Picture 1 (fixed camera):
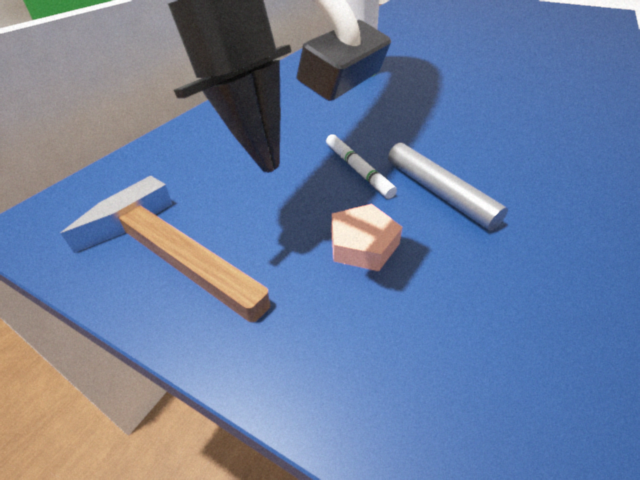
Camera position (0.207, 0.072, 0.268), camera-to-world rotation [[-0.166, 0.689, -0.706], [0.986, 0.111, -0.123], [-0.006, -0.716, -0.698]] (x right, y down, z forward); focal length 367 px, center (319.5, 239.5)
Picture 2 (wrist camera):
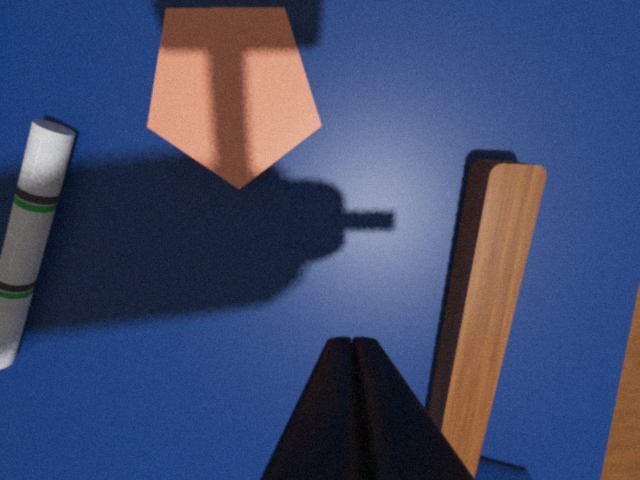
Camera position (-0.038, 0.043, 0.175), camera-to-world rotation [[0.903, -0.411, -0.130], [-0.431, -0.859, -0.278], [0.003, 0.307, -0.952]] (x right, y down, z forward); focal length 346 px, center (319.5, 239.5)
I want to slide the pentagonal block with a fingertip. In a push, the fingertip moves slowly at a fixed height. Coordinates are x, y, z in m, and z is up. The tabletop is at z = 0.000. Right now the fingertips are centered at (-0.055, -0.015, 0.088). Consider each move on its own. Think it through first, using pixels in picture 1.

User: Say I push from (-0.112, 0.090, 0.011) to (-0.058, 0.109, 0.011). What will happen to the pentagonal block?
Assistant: Center of mass: (363, 236)
Path: (385, 209) to (402, 245)
Looking along the push, its line passes 0.035 m left of the center of mass.
Pushing on the left turns it clockwise.
Answer: It slides, and turns clockwise by about 25° (seen from above).

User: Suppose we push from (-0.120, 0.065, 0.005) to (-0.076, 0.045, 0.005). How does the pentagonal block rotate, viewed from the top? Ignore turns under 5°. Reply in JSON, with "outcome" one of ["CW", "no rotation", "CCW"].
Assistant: Center of mass: (363, 236)
Path: (363, 206) to (340, 231)
Looking along the push, its line passes 0.027 m right of the center of mass.
Pushing on the right turns it counterclockwise.
Answer: {"outcome": "CCW"}

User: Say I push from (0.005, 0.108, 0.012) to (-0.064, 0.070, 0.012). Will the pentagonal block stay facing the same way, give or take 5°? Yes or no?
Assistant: Center of mass: (363, 236)
Path: (400, 295) to (363, 236)
The line of the push goes through the center of mass.
That leaves almost no lever to turn it.
Answer: Yes

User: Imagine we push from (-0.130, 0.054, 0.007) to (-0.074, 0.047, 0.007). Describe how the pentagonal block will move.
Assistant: Center of mass: (363, 236)
Path: (353, 198) to (341, 230)
Looking along the push, its line passes 0.024 m right of the center of mass.
Pushing on the right turns it counterclockwise.
Answer: It slides, and turns counterclockwise by about 25° (seen from above).

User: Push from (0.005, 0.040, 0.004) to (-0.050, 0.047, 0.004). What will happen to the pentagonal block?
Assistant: Center of mass: (363, 236)
Path: (323, 291) to (339, 248)
Looking along the push, its line passes 0.021 m left of the center of mass.
Pushing on the left turns it clockwise.
Answer: It slides, and turns clockwise by about 30° (seen from above).
